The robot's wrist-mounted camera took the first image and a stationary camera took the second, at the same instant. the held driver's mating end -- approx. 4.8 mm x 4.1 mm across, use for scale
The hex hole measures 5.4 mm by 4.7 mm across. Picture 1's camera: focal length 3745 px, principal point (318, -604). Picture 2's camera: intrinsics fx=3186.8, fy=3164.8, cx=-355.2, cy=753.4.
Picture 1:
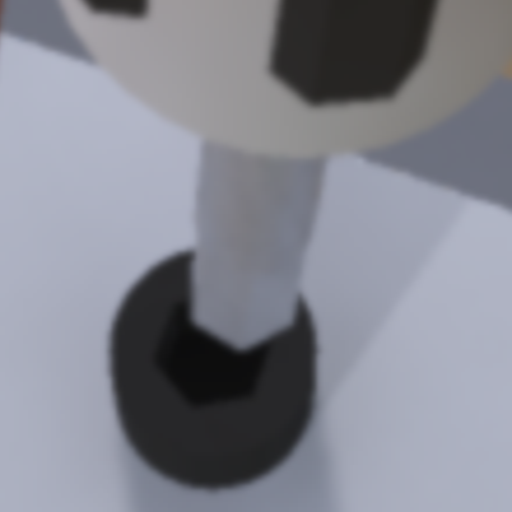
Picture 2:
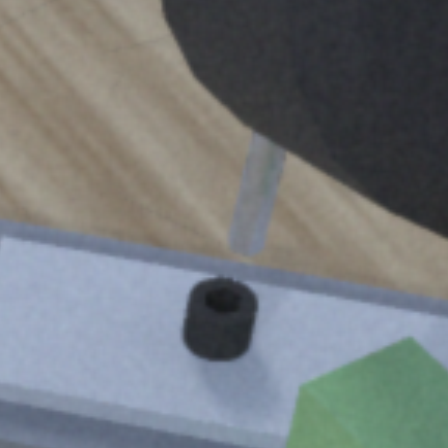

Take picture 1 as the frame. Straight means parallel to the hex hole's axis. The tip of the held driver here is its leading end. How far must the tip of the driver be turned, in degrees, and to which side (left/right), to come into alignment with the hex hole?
2.9 degrees, right
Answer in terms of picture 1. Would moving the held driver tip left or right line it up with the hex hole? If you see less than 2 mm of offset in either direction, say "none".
none
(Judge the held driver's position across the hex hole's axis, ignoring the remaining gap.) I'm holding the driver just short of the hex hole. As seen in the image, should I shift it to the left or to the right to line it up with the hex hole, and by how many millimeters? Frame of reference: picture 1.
To the left, 1.3 mm
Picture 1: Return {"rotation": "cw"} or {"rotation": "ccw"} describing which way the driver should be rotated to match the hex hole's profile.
{"rotation": "cw"}
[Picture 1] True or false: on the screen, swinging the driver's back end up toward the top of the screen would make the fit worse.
True
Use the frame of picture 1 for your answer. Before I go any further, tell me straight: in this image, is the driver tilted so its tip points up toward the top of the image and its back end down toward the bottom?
No
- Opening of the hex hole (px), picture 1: (213, 349)
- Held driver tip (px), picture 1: (242, 295)
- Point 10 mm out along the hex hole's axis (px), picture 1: (210, 287)
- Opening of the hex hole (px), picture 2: (223, 300)
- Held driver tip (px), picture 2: (244, 246)
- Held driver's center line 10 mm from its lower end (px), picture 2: (259, 184)
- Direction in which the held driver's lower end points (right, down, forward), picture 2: [-0.05, 0.67, 0.74]
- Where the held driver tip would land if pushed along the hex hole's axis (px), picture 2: (233, 301)
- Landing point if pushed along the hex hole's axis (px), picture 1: (243, 354)
